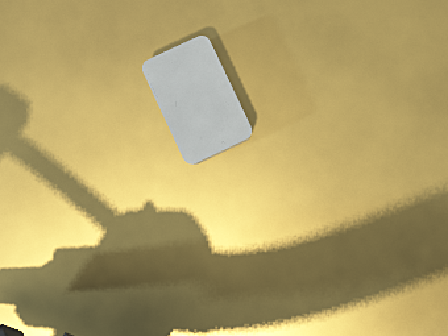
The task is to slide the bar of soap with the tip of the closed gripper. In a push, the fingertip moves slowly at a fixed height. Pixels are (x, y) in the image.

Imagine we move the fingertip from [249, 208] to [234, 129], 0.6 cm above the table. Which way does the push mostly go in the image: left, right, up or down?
up

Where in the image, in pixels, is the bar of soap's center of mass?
[198, 101]

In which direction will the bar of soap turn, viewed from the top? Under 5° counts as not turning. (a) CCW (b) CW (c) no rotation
a
